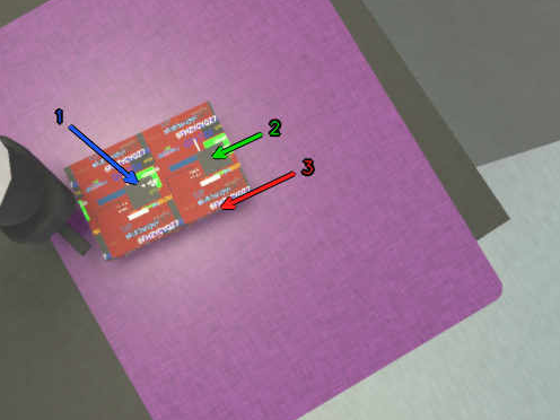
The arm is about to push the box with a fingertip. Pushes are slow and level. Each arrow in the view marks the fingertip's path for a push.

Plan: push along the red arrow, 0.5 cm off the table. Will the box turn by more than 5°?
Yes
